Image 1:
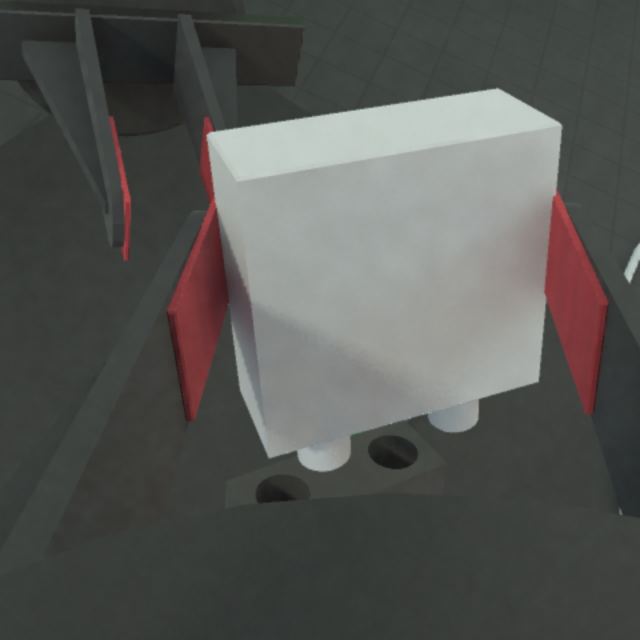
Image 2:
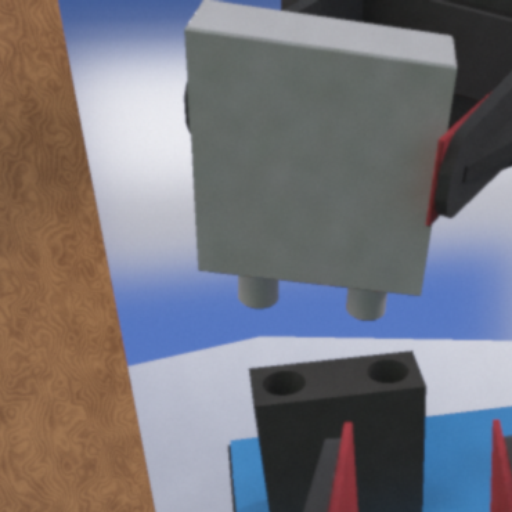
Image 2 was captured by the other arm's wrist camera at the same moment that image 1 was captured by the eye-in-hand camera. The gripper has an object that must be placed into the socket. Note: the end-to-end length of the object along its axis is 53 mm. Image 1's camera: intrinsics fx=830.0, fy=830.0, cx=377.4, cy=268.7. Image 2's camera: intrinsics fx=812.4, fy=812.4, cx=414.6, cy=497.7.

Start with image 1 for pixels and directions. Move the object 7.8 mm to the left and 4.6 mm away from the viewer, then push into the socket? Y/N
No. Swing the object's tail end 7° to the right, pivoting on its tip. Turn it 12° anticlockwise, as seen from its tail end. Then make that move, and slide it straight in.
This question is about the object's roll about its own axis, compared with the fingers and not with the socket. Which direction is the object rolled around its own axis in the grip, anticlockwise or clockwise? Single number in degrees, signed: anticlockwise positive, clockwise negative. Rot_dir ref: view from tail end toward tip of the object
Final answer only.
+22
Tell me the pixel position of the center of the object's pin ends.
(390, 436)
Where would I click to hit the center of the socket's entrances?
(340, 471)
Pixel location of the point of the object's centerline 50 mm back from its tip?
(384, 149)
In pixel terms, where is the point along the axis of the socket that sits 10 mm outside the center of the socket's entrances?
(344, 427)
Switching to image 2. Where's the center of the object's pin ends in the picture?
(312, 306)
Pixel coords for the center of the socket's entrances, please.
(336, 377)
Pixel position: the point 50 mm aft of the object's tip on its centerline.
(325, 51)
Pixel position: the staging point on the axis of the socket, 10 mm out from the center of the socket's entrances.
(334, 337)
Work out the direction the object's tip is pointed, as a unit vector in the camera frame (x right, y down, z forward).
[-0.13, 0.71, 0.70]
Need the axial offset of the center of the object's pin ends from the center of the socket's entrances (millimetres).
13.0 mm
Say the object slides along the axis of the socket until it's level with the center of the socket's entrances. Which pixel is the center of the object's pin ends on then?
(316, 357)
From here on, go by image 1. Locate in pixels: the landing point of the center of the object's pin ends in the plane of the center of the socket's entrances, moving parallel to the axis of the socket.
(382, 495)
